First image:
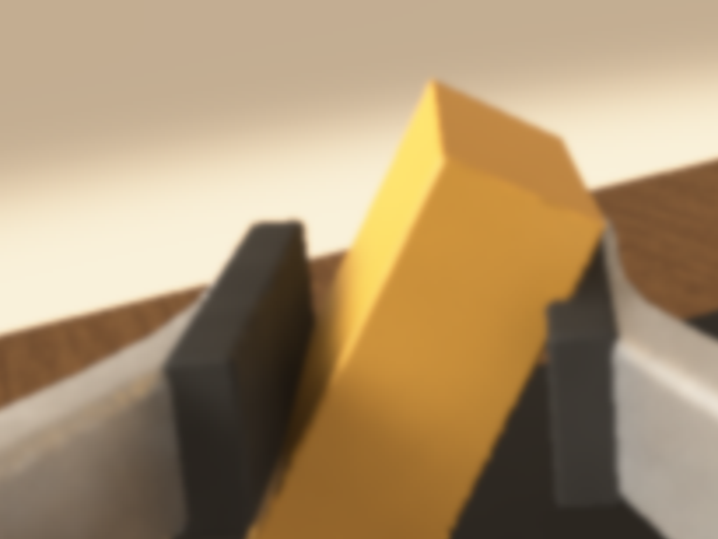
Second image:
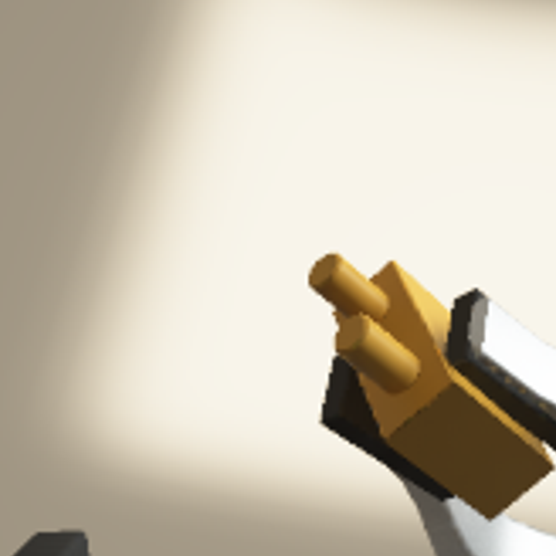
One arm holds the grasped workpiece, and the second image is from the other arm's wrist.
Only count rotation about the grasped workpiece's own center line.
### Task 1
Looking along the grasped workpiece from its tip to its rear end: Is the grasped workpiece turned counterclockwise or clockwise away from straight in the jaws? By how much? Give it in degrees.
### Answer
counterclockwise, 30 degrees
